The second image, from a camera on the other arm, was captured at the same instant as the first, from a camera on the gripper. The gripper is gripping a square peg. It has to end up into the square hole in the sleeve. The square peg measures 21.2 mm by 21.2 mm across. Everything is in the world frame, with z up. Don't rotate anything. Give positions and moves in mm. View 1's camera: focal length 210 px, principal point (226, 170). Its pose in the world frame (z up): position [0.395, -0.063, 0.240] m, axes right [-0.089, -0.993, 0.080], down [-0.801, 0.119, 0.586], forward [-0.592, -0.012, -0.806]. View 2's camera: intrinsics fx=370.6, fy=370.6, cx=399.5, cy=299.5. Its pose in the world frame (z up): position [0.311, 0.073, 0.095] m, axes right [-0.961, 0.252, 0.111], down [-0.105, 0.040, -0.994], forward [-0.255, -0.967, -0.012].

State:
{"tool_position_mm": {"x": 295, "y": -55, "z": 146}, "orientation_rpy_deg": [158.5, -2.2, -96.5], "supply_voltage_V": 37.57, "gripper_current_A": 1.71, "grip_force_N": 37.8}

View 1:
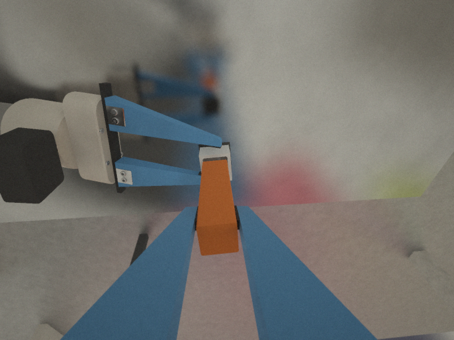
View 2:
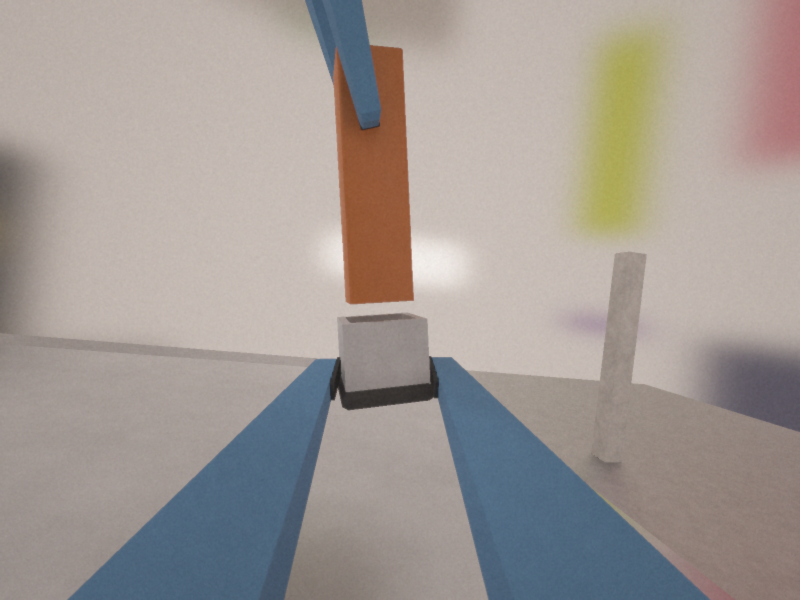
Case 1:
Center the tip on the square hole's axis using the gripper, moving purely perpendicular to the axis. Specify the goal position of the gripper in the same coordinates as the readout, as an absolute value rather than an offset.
{"x": 295, "y": -55, "z": 146}
